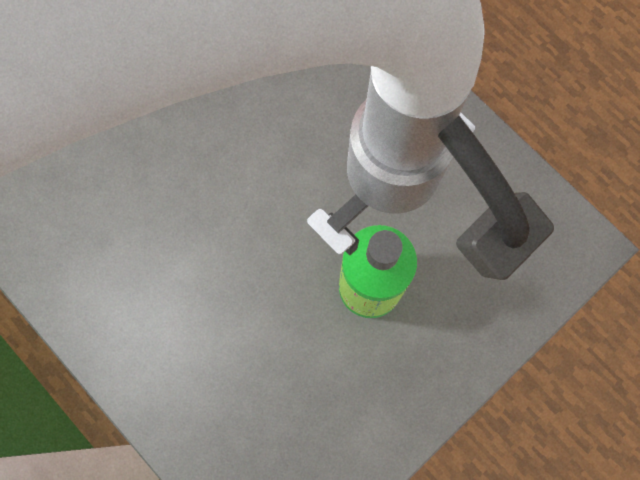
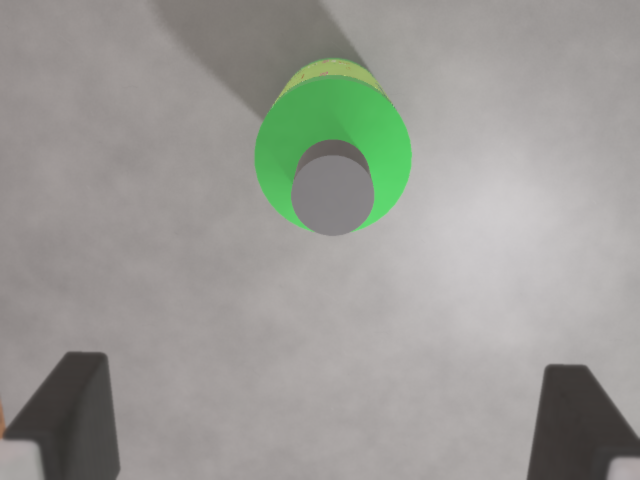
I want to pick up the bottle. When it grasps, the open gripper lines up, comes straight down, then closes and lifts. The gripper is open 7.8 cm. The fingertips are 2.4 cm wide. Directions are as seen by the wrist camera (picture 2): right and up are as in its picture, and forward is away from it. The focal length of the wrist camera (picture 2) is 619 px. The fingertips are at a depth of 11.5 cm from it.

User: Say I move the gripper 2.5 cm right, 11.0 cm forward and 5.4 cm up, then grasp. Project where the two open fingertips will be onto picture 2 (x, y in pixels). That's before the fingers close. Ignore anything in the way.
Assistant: (284, 179) and (499, 184)

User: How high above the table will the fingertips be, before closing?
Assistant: 16.5 cm

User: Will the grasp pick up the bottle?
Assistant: Yes.

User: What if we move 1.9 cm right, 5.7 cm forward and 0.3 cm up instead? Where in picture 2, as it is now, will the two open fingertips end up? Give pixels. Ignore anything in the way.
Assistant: (252, 345) and (532, 352)

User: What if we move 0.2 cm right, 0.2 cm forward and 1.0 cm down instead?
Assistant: (130, 465) and (541, 477)
